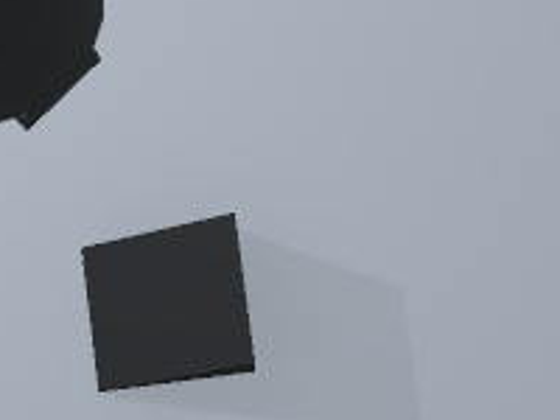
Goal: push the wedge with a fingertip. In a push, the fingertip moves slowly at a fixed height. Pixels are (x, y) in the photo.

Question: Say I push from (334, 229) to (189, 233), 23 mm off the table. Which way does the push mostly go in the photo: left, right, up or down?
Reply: left

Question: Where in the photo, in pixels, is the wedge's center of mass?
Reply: (187, 303)

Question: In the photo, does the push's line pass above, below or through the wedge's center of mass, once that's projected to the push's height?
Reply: Above it

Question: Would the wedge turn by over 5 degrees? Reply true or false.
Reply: true
